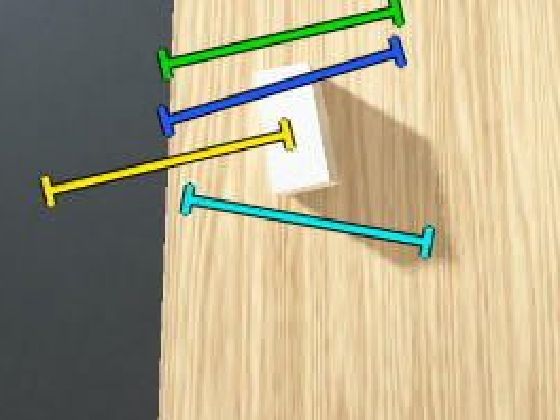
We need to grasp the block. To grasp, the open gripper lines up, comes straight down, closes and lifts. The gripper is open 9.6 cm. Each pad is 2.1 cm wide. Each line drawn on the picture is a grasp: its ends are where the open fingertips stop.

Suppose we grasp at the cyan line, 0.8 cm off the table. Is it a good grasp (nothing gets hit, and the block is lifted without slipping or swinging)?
No
